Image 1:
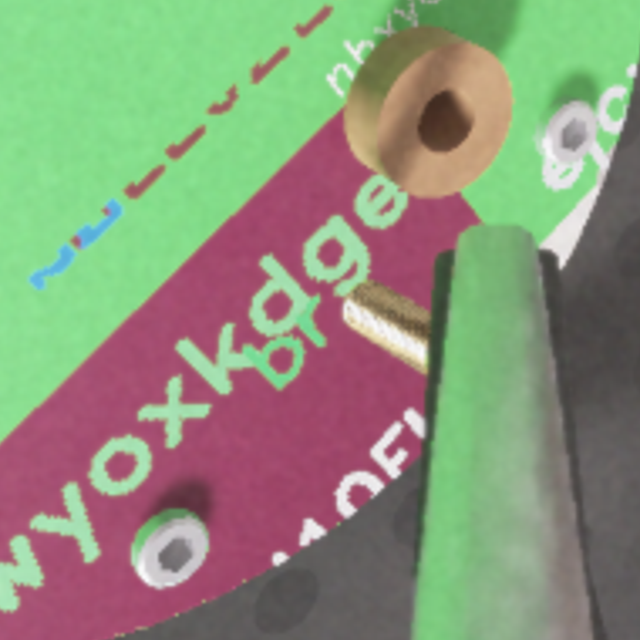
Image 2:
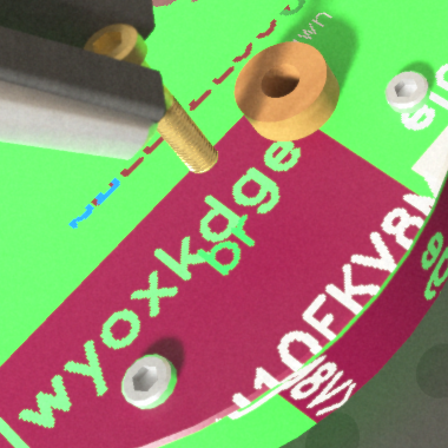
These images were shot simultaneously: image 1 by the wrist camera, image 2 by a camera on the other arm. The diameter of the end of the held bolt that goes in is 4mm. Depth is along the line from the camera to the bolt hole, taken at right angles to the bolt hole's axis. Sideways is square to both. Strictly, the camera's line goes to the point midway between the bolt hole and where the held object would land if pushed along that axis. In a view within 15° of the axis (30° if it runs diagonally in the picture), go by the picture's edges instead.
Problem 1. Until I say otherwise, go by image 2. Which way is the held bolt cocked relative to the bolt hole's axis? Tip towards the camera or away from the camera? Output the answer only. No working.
towards

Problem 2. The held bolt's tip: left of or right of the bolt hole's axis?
left

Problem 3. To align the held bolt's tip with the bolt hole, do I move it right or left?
right

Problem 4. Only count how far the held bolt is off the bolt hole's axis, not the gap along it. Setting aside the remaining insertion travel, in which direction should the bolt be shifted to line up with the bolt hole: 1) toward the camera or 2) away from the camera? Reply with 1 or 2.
2

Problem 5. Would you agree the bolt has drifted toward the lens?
Yes
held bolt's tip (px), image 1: (364, 303)
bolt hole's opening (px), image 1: (447, 121)
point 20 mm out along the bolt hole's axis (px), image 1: (602, 211)
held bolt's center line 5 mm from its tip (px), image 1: (397, 324)
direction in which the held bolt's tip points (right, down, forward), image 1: [-0.58, -0.14, 0.80]
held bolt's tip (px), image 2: (203, 160)
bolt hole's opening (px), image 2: (280, 80)
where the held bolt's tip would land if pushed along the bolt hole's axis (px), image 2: (218, 175)
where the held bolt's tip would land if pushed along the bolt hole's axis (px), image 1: (337, 282)
